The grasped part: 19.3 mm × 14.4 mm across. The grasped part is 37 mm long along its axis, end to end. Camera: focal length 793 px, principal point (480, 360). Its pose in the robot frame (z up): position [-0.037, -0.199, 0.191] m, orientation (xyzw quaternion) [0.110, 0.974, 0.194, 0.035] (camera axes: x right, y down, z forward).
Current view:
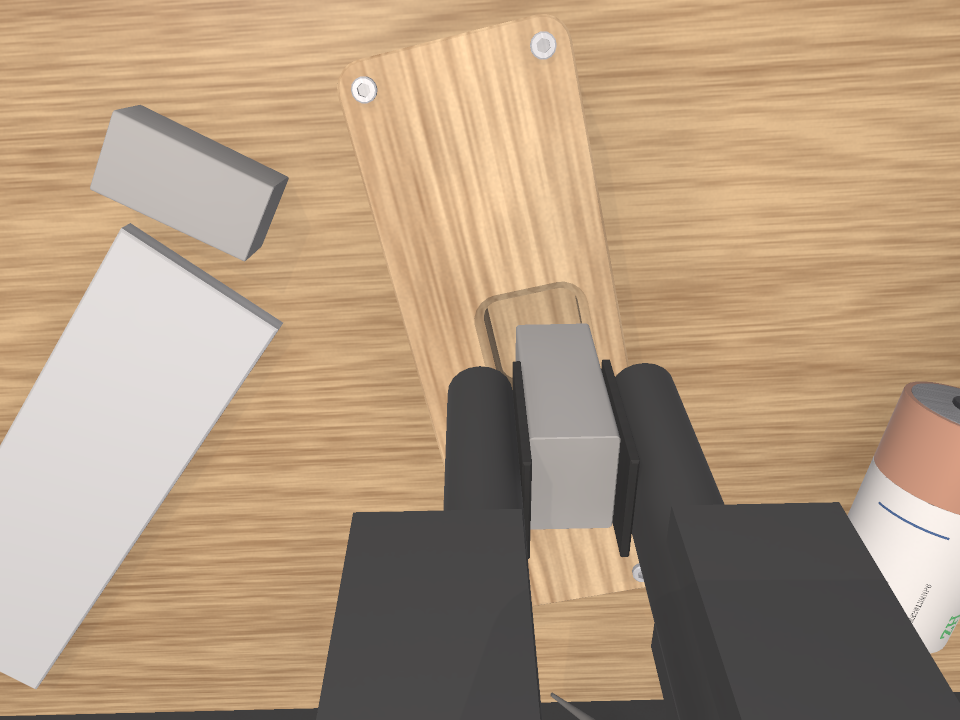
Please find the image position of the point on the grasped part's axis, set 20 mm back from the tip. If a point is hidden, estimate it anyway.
(561, 423)
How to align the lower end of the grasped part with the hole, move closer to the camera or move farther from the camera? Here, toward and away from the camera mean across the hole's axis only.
Farther
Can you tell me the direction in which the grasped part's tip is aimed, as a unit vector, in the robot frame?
[0.00, -0.15, -0.99]
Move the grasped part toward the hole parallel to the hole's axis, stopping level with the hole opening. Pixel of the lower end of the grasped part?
(547, 342)
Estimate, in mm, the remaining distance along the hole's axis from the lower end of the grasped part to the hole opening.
13 mm
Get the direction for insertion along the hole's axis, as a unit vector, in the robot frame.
[0.00, 0.00, -1.00]
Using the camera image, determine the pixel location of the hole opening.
(539, 351)
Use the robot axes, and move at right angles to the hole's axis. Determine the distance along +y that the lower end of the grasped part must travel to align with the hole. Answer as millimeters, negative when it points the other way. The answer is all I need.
2
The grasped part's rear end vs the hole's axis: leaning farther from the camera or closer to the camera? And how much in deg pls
9° farther
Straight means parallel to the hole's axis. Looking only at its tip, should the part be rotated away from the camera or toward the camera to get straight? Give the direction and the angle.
Away from the camera, 9°
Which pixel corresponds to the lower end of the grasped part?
(551, 365)
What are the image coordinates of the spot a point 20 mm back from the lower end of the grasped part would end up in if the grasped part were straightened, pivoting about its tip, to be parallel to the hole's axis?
(557, 409)
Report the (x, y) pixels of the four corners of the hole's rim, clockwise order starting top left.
(480, 307), (575, 287), (596, 394), (505, 412)
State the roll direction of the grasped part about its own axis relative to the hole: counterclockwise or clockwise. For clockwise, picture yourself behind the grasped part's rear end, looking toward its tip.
Clockwise
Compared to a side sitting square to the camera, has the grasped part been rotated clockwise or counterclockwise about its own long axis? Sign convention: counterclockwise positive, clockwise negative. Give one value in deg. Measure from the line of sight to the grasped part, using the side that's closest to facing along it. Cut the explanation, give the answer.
-10
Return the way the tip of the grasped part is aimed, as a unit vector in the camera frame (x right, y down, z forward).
[-0.01, -0.52, 0.86]
